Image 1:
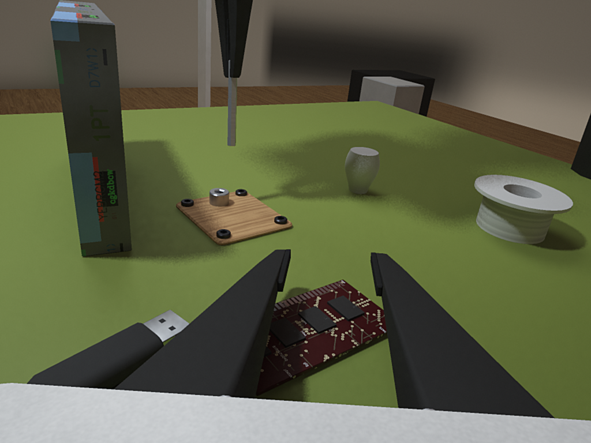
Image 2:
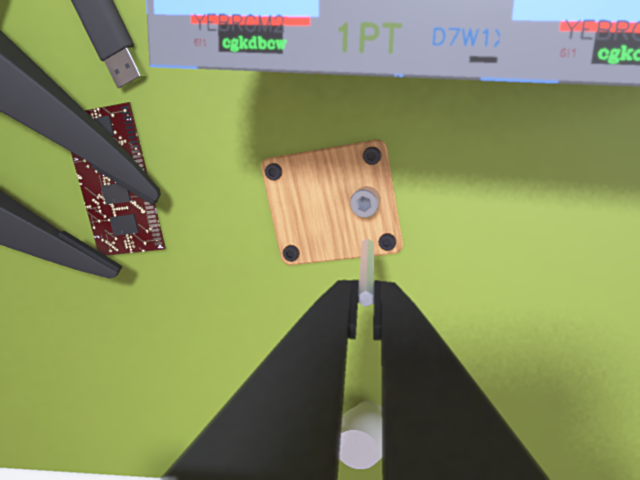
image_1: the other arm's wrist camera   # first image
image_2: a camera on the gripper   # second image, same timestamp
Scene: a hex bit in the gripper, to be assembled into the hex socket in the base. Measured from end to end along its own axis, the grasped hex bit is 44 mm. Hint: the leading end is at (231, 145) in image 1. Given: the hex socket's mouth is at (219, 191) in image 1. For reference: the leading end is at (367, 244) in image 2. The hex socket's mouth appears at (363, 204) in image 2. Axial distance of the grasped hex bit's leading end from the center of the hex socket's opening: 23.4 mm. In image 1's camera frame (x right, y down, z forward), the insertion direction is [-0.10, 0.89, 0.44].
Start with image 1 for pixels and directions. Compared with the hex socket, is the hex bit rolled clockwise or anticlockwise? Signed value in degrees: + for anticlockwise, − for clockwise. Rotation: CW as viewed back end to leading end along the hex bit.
-12

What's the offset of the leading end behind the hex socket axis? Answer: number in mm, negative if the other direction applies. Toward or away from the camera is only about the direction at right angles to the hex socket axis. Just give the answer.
+8.5

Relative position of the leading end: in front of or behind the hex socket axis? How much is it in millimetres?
Behind, 8.5 mm

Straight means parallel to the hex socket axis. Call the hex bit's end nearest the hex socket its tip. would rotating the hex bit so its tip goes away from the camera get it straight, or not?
yes

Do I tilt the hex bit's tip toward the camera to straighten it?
No.

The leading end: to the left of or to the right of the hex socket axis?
Right

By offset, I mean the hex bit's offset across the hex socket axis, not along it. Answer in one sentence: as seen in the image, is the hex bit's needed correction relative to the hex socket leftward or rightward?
Its needed correction is leftward.
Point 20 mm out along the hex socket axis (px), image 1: (220, 156)
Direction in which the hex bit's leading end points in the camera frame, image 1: [-0.06, 0.96, 0.27]
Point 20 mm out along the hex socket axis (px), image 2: (352, 217)
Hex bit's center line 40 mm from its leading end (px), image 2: (366, 293)
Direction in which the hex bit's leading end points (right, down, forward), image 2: [0.09, -0.33, 0.94]
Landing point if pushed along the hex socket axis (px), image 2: (379, 226)
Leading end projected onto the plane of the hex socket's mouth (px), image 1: (230, 185)

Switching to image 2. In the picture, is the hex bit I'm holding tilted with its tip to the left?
Yes

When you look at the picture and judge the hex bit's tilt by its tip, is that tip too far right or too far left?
The tip is too far left.
